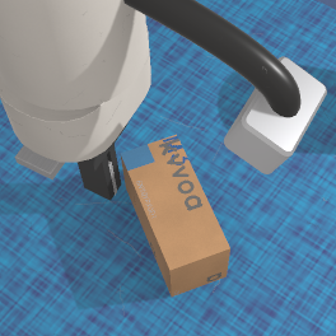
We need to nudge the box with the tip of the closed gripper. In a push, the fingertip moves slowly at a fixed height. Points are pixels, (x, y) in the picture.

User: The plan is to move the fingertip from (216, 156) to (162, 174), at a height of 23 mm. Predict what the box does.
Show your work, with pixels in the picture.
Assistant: In the picture, it goes mostly left.
The center of mass is at (174, 215).
The push's line passes above the center of mass.
Pushing left, above the center of mass, turns it counterclockwise.
Answer: It slides, and turns counterclockwise by about 25° (seen from above).
